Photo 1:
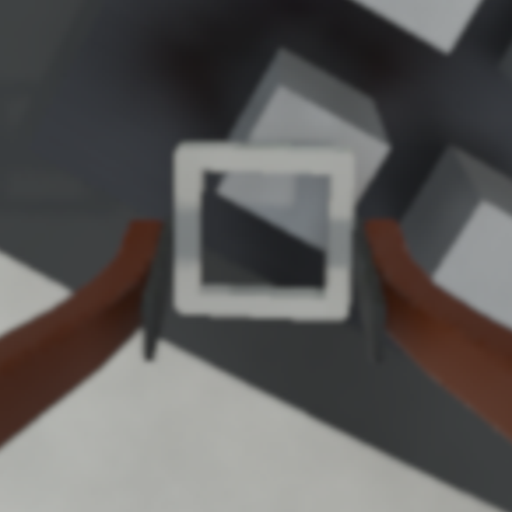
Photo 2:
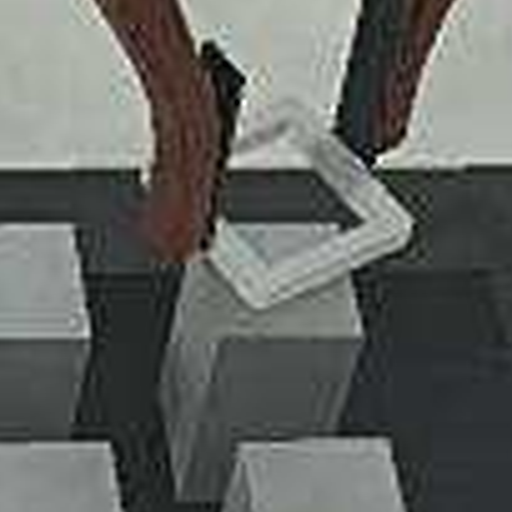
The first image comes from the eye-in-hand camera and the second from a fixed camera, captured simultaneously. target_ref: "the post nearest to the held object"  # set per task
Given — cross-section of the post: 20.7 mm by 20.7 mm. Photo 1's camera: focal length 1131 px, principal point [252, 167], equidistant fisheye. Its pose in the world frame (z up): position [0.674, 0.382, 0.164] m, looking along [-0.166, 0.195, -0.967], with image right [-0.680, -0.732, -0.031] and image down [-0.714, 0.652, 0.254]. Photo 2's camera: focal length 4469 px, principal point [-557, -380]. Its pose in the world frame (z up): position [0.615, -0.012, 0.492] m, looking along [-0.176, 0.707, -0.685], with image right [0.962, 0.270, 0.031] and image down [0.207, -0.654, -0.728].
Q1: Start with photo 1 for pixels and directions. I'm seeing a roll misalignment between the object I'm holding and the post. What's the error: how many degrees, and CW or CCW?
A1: 28° CCW

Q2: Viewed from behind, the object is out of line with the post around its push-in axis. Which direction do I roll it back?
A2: Clockwise

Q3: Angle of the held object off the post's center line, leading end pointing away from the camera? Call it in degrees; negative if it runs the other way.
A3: 1

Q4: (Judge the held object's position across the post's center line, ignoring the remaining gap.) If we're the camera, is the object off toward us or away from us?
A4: away from us
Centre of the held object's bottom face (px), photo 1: [264, 227]
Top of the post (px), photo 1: [303, 169]
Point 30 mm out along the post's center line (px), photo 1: [305, 225]
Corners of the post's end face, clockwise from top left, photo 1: [279, 85], [389, 147], [325, 250], [217, 191]
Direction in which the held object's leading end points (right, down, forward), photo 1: [0.07, -0.24, 0.97]
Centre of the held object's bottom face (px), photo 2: [273, 209]
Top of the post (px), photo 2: [279, 278]
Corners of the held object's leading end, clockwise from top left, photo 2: [137, 177], [289, 110], [410, 243], [256, 313]
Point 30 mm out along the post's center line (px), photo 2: [313, 145]
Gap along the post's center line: 1.8 mm
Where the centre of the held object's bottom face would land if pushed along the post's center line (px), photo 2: [271, 217]
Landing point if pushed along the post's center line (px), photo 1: [264, 224]

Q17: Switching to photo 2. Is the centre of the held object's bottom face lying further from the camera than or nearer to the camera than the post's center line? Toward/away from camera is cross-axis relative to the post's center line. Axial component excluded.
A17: Further

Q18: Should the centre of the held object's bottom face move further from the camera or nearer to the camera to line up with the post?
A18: Nearer

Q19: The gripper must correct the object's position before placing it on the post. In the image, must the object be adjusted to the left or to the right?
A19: To the right

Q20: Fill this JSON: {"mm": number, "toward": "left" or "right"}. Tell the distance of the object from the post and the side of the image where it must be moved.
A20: {"mm": 3.2, "toward": "right"}
